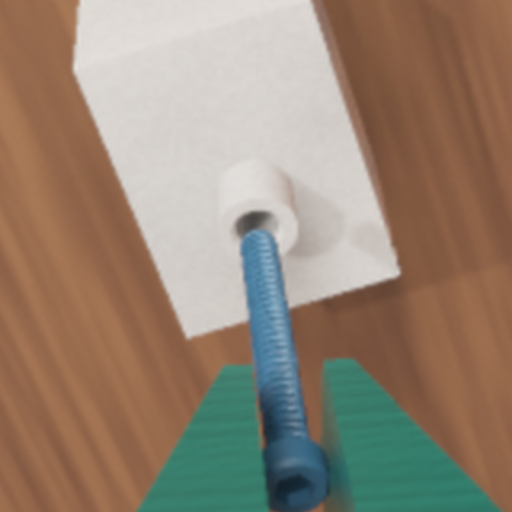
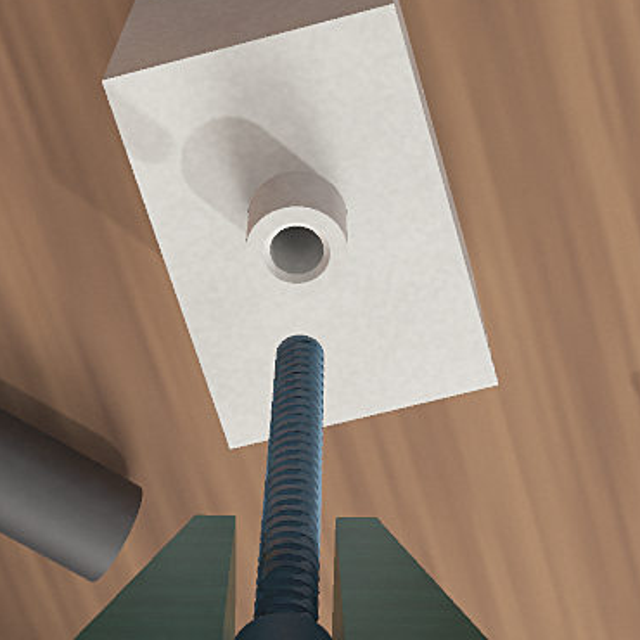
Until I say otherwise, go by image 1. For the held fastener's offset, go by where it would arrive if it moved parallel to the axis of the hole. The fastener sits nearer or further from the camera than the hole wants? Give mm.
Nearer, 4.6 mm.

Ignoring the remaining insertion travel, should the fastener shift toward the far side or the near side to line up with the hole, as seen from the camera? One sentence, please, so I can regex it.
It should shift toward the far side.
